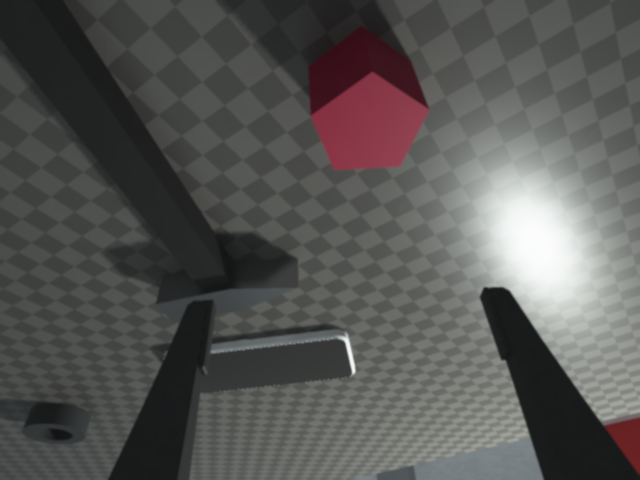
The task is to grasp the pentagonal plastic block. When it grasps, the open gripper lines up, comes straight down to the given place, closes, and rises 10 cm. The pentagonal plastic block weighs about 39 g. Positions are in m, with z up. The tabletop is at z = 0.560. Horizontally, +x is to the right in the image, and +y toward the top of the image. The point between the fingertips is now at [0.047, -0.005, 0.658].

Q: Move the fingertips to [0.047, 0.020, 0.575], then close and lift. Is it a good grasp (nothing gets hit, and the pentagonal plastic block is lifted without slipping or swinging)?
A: Yes

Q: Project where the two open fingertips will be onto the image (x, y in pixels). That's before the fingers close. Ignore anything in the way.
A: [227, 89] and [437, 81]

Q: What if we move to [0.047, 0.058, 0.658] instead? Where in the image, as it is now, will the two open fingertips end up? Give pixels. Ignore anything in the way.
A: [161, 125] and [562, 109]

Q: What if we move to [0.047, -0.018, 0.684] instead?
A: [211, 404] and [495, 390]
